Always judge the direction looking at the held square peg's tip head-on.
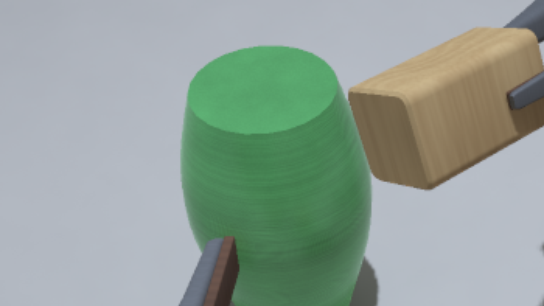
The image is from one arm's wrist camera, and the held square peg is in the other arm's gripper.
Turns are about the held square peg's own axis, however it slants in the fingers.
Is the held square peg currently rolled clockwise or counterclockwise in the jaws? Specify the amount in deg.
counterclockwise, 5°
